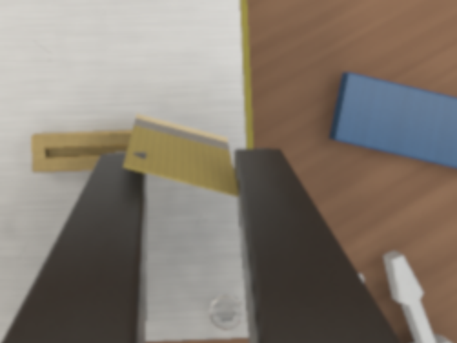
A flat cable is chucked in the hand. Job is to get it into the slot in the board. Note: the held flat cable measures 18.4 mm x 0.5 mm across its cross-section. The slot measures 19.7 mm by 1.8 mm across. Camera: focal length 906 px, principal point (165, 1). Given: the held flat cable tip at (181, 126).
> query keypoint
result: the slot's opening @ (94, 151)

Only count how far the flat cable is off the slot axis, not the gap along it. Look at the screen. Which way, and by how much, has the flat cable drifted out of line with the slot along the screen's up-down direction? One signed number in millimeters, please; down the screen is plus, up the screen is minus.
-5.0 mm

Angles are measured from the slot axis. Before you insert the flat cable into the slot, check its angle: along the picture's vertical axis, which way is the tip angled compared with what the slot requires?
Up

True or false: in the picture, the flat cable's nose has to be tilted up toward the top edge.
False

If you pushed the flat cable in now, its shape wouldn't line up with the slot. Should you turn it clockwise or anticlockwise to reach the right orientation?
Turn it anticlockwise.

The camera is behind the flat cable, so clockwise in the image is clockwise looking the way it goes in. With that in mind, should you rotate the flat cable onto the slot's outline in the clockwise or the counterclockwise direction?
Rotate it in the counterclockwise direction.

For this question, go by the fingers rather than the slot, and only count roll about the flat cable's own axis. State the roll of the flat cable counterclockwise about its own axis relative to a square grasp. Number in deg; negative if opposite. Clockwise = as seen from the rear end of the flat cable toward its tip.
-17

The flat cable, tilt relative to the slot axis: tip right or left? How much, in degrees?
1° right

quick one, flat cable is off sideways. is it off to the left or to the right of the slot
to the right

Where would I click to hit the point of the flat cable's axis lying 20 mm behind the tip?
(181, 151)

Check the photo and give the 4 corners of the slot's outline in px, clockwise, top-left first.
(45, 148), (144, 145), (144, 154), (45, 157)

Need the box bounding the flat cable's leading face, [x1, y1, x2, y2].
[137, 113, 225, 139]

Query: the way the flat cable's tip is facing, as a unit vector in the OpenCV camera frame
[0.02, -0.08, 1.00]

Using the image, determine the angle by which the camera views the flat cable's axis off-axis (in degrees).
12

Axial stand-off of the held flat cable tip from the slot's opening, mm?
Can't tell exactly from nearly end-on: roughly 0 to 18 mm. A side view would help.

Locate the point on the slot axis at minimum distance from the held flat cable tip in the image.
(93, 152)

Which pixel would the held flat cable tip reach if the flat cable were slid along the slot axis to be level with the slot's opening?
(181, 125)

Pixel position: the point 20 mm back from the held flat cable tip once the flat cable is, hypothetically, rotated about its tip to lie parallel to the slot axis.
(183, 132)
